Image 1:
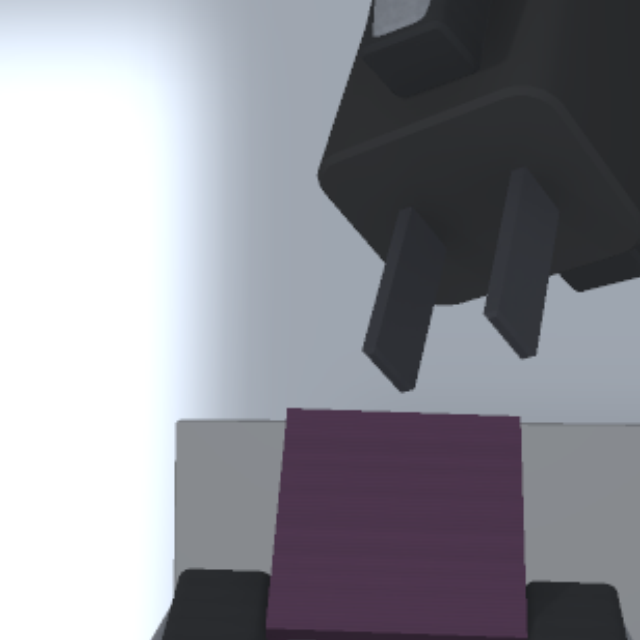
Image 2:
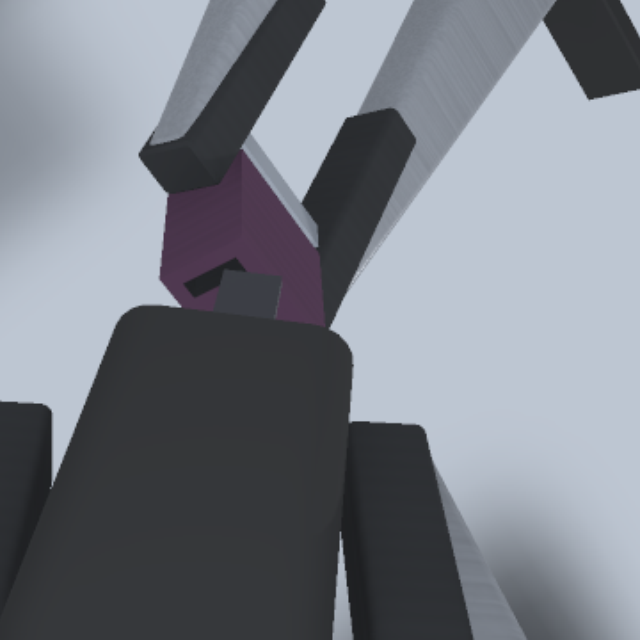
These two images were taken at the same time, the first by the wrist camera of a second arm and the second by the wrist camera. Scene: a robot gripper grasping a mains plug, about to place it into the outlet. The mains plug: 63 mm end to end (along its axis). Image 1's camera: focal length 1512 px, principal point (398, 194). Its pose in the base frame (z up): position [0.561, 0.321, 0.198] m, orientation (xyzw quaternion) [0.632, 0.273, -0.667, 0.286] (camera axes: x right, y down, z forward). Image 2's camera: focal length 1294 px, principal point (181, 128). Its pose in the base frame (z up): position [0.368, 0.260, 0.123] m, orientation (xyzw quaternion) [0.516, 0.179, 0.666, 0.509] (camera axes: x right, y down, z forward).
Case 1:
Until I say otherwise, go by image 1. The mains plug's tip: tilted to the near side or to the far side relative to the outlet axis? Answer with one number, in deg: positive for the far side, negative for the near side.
-2
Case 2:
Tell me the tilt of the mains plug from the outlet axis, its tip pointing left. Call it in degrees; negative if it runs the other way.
9
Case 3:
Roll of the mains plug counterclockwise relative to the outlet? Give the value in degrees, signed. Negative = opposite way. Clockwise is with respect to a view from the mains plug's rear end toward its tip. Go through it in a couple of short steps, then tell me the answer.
Across its tip, its midline runs from (380, 375) to (517, 336)
Matched to the outlet, that would run from (366, 343) to (528, 369)
So it's rolled about 35° clockwise
Final answer: -35
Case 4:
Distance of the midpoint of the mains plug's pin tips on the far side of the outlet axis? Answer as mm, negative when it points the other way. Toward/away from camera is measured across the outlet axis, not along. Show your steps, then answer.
Image 1: tip at (447, 356), outlet at (402, 450)
Image 2: tip at (249, 327), outlet at (244, 315)
Let g be the gap along the axis, d the offset away from image 1's camera, and s the offset to the right in image 1
s ≈ 3.6 mm
In image 1 it looks 8.2 mm out along the axis: 0.83 g - 0.56 d + 0.01 s = 8.2
In image 2 it looks 0.6 mm across the axis (right is positive): -0.85 d - 0.52 s = 0.6
Solving: g = 7.9 mm, d = -2.9 mm
Final answer: -2.9
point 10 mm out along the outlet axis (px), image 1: (405, 356)
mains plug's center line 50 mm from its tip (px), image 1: (521, 11)
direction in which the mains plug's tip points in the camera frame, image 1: [-0.19, 0.69, -0.70]
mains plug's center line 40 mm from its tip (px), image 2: (192, 587)
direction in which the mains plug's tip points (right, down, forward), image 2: [0.16, -0.39, 0.90]
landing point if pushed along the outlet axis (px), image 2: (249, 283)
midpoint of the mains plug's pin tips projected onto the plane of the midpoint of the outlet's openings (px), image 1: (446, 432)
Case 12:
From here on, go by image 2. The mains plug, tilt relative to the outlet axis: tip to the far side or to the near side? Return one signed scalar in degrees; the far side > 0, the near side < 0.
7
